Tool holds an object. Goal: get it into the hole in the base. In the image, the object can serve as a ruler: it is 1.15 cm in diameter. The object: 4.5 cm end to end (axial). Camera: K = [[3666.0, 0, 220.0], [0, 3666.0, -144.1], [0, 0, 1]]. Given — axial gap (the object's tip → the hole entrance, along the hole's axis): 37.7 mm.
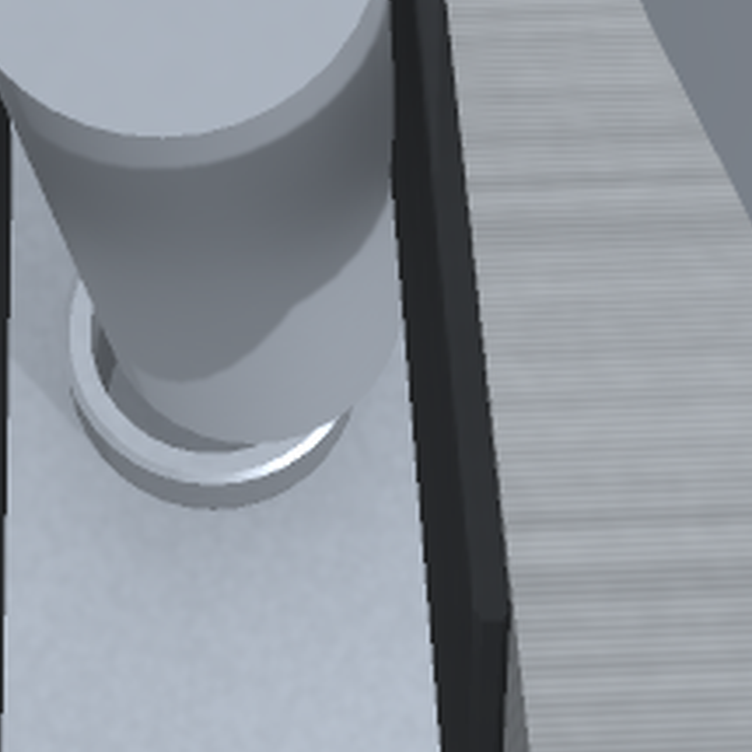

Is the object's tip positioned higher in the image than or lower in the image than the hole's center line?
Lower

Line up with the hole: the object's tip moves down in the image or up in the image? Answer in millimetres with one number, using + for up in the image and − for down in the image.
5.3

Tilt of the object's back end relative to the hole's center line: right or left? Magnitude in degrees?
Left, 3°

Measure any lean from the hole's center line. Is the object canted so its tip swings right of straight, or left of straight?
Right

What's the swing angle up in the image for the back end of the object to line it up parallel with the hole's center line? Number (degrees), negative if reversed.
-1

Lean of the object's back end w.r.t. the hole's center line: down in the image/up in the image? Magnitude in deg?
Up, 1°

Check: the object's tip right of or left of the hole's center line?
Right

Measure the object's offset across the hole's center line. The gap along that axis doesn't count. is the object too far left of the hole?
no
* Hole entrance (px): [212, 330]
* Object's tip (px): [253, 292]
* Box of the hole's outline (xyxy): [90, 211, 334, 453]
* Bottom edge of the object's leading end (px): [253, 443]
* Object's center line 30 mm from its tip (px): [201, 78]
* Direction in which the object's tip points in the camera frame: [0.06, 0.33, 0.94]
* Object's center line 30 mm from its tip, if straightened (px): [255, 101]
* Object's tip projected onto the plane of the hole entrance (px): [251, 442]
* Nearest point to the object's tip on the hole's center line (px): [204, 153]
